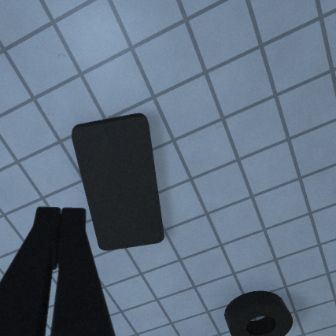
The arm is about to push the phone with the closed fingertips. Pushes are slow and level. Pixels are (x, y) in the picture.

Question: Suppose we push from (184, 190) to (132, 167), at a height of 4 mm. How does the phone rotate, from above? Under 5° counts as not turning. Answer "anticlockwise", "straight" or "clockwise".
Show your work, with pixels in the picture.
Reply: In the picture, it goes mostly left.
The center of mass is at (121, 188).
The push's line passes above the center of mass.
Pushing left, above the center of mass, turns it counterclockwise.
Answer: anticlockwise
